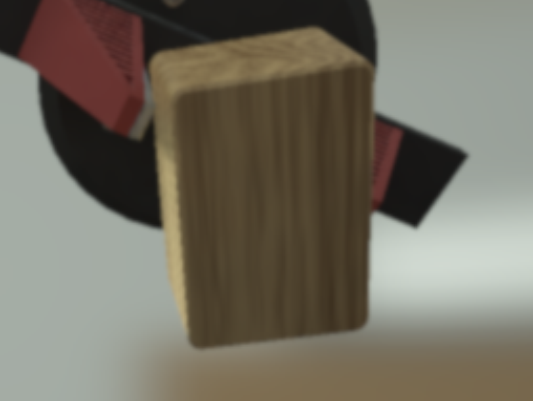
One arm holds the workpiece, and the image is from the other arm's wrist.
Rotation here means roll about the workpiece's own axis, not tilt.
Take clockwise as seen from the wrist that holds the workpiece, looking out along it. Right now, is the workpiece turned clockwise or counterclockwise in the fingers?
clockwise

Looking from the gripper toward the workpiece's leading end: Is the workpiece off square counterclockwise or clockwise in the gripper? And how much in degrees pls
clockwise, 31°
